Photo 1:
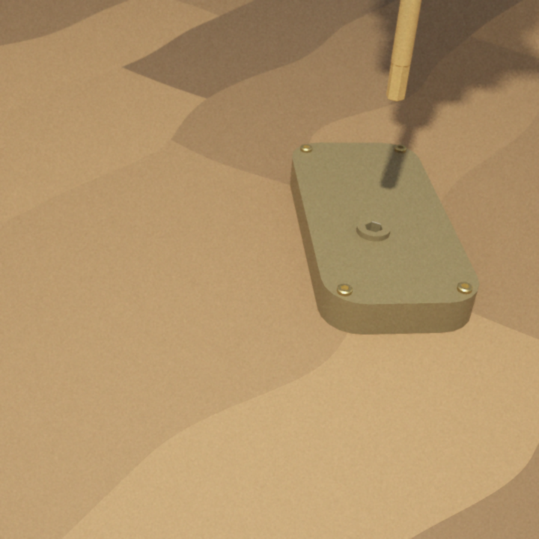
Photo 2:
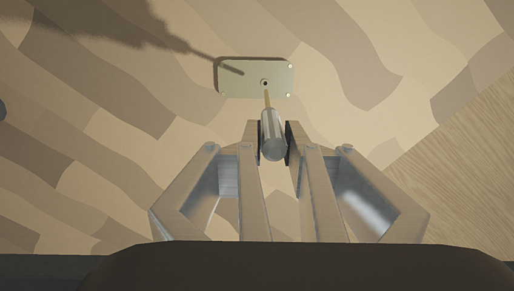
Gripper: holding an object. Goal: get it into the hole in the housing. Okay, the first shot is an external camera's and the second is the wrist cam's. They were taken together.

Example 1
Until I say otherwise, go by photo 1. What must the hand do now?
It's lined up and straight, so slide it straight in.
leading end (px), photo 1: x=394, y=97
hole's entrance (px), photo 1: x=373, y=226
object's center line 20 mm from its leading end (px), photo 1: x=407, y=24
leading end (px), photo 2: x=266, y=91
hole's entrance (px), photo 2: x=265, y=83
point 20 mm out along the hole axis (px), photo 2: x=265, y=86
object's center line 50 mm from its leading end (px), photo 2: x=267, y=104
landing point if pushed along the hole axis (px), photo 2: x=265, y=83
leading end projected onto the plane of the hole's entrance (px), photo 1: x=373, y=226
